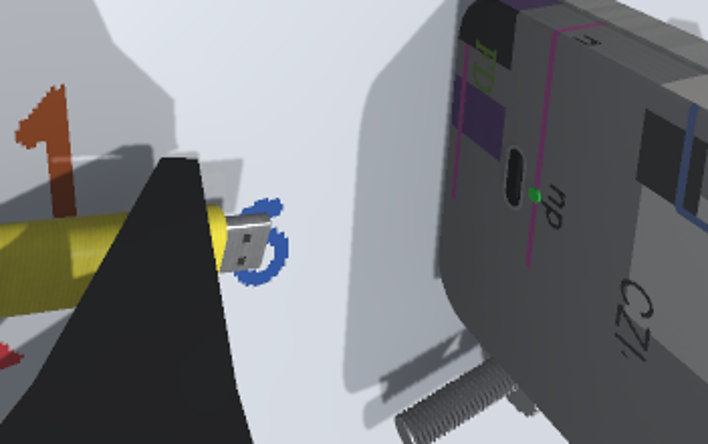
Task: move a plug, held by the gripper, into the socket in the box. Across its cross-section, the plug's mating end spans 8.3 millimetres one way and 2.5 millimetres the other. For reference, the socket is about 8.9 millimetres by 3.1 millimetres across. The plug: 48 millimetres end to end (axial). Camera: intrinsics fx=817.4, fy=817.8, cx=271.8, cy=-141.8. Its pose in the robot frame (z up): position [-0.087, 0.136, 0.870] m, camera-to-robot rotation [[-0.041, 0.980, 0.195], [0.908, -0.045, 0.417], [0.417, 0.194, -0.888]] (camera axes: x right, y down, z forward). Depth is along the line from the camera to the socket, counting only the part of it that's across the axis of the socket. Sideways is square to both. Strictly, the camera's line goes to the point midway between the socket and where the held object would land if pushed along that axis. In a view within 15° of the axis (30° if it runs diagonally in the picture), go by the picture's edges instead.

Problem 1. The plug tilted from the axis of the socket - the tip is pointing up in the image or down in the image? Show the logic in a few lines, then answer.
Tip at (263, 240)
30 mm back along its center line: (35, 266)
If it were straight, that would be at (34, 300)
The difference has a component of 32.3 px up in the image
At about 9.24 px/mm, that's 32.3 / 9.24 = 3.5 mm
Its rear end leans asin(3.5 / 30) = 7° that way, so its tip points down in the image
Answer: down
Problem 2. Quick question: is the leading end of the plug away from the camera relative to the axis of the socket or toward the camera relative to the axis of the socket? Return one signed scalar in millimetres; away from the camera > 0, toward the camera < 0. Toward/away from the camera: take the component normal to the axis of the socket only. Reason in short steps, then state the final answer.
Tip at (263, 240), socket at (514, 177)
Gap along the axis ≈ 36.2 mm
Pushed straight in, it lands at (479, 183)
Its miss has a component of 35.6 px away from the camera
Scale that way ≈ 3.98 px/mm
Offset = 35.6 / 3.98 = 8.9 mm
Answer: +8.9
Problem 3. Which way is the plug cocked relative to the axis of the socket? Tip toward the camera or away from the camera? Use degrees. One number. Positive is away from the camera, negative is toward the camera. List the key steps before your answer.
If it were straight, the plug would be seen about 70° from end-on
It's seen about 65° from end-on
Its rear end leans 70 - 65 = 5° toward the camera, so its tip points away from the camera
Answer: +5
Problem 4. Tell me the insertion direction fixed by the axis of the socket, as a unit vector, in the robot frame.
[0.00, 1.00, 0.00]
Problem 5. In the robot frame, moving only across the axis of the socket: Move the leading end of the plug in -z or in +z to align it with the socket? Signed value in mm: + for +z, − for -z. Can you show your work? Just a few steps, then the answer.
Move down in the image ≈ 0.4 mm, along [0.77, 0.00, 0.63]
Move away from the camera ≈ -8.9 mm, along [0.63, 0.00, -0.77]
z: 0.4 × 0.63 + -8.9 × -0.77 = 7.1 mm
Answer: +7.1
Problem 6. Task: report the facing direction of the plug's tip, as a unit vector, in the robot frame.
[0.14, 0.99, 0.02]
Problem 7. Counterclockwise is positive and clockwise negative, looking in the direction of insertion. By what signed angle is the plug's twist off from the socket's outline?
-7°
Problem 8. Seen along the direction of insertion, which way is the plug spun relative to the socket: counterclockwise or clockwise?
It's spun clockwise.
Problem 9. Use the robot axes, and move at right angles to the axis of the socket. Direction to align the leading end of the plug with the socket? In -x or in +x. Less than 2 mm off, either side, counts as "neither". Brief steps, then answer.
Move down in the image ≈ 0.4 mm, along [0.77, 0.00, 0.63]
Move away from the camera ≈ -8.9 mm, along [0.63, 0.00, -0.77]
x: 0.4 × 0.77 + -8.9 × 0.63 = -5.3 mm
Answer: -x
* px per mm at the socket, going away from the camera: 4.2
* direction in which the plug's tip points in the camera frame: [0.90, 0.09, 0.42]
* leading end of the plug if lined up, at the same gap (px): (288, 237)
